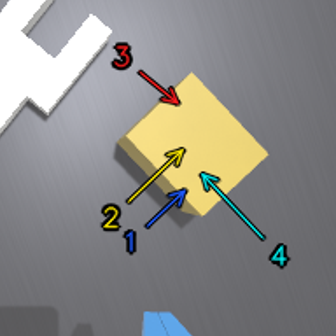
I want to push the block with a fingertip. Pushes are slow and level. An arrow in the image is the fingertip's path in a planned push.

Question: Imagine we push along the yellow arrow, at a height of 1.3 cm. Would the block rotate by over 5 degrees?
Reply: No.
